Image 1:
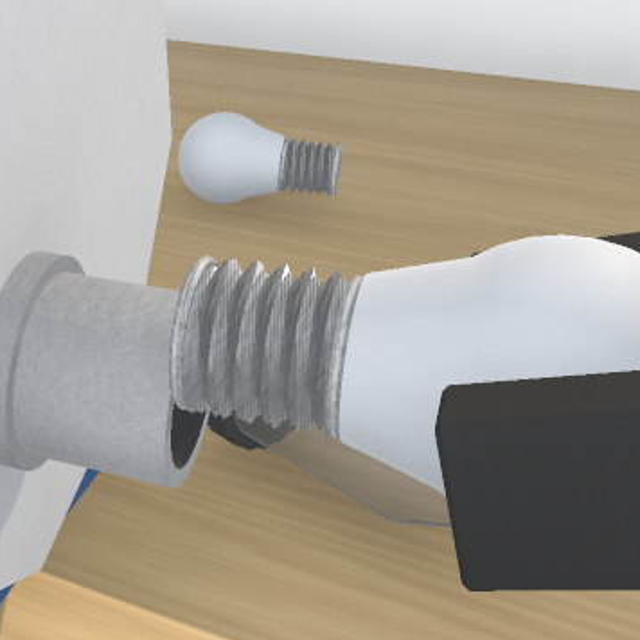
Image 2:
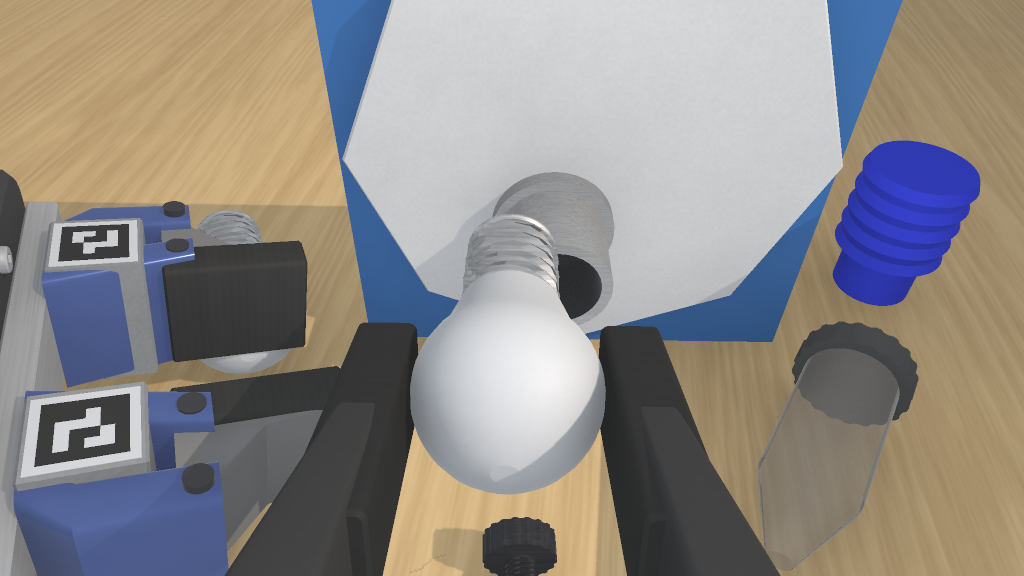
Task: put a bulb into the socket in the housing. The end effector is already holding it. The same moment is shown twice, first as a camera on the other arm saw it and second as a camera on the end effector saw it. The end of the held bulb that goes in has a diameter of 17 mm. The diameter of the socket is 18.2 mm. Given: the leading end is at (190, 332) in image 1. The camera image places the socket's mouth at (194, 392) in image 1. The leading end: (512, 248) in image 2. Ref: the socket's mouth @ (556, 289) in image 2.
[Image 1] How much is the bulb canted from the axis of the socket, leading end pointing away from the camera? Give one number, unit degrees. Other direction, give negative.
1
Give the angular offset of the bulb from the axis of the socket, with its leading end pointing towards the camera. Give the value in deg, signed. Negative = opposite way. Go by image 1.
-1
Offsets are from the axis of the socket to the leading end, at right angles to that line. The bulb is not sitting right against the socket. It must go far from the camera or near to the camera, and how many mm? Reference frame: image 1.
Far from the camera, by 12.8 mm.
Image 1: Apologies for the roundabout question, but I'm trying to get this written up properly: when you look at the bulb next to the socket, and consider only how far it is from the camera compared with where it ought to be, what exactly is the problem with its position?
It's too close to the camera
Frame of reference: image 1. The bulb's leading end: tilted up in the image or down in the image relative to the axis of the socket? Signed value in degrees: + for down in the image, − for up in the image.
1
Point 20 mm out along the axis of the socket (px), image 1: (370, 427)
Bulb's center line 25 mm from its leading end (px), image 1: (439, 370)
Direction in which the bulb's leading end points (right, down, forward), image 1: [-0.92, -0.14, 0.37]
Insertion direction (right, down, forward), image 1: [-0.92, -0.17, 0.35]
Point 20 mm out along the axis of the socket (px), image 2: (560, 365)
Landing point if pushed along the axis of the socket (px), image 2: (512, 244)
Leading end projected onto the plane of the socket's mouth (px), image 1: (179, 330)
